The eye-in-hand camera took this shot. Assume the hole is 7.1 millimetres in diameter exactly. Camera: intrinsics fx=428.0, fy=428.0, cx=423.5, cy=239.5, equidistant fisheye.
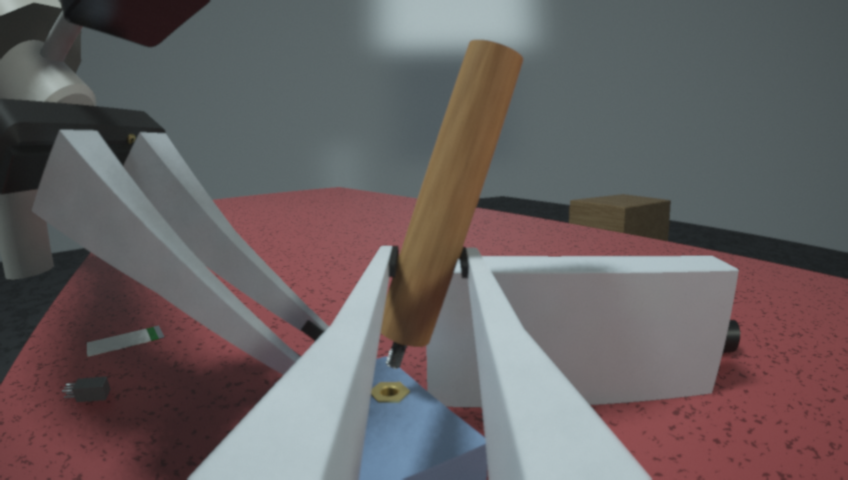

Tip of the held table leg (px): [392, 365]
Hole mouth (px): [389, 390]
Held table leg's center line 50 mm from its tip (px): [433, 244]
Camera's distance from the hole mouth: 17.3 cm
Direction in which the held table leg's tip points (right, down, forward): [-0.31, 0.94, 0.16]
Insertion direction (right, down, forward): [0.02, 0.98, 0.21]
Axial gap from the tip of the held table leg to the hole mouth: 10.8 mm
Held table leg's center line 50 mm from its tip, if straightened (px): [387, 239]
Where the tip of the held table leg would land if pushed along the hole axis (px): [394, 388]
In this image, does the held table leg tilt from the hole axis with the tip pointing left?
Yes
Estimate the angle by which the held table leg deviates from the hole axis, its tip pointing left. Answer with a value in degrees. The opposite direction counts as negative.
19
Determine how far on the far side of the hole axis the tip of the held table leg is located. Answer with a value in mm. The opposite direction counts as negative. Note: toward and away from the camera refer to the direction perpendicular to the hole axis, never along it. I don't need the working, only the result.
1.6
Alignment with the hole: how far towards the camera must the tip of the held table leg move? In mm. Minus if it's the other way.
1.6
